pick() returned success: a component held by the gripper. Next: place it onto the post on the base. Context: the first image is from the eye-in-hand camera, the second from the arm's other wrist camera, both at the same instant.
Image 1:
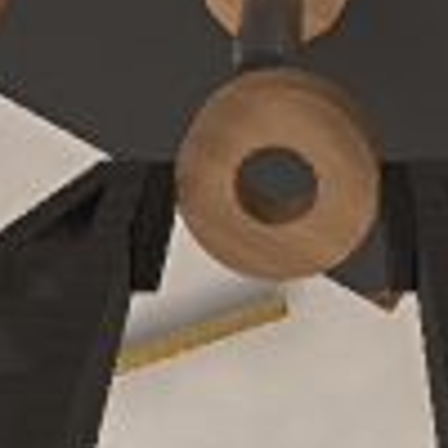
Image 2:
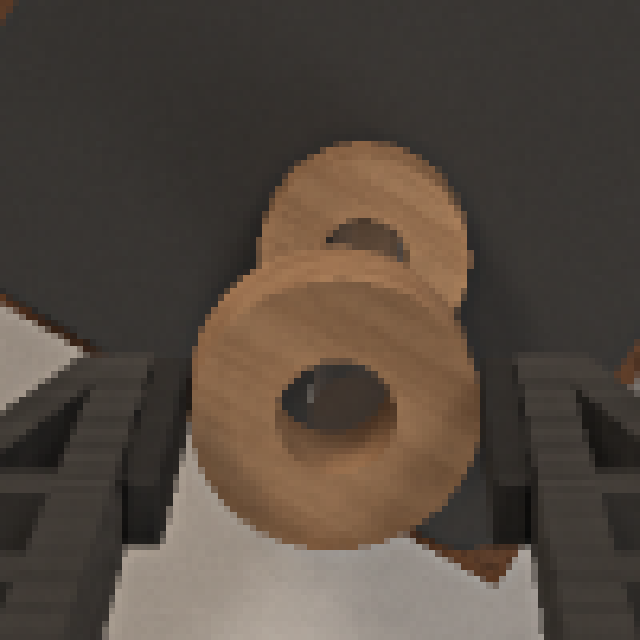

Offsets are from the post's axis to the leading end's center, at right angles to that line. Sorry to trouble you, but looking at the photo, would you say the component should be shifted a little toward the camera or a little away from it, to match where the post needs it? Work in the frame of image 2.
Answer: away
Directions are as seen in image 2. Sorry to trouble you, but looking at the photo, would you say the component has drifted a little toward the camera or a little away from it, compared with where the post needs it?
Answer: toward
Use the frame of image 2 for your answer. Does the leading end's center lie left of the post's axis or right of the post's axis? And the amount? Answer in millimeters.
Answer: 2.1 mm left
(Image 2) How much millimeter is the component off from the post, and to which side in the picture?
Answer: 2.1 mm to the left
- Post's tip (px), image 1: (266, 84)
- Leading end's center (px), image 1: (282, 161)
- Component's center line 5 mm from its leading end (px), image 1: (278, 178)
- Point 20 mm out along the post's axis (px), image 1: (259, 153)
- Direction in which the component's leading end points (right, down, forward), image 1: [0.07, -0.27, 0.96]
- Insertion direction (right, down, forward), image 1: [0.00, -0.32, 0.95]
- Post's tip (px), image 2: (358, 421)
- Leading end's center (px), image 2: (331, 378)
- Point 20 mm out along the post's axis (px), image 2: (355, 522)
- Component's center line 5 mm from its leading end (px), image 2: (334, 404)
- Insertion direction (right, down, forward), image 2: [0.00, -0.26, 0.97]
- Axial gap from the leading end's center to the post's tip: 7.2 mm
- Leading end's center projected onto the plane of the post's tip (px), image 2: (333, 347)
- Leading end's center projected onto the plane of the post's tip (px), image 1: (284, 136)
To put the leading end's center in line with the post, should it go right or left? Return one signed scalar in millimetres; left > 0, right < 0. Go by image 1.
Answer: +2.3
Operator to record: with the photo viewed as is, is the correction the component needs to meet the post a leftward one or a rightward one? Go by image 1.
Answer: Leftward
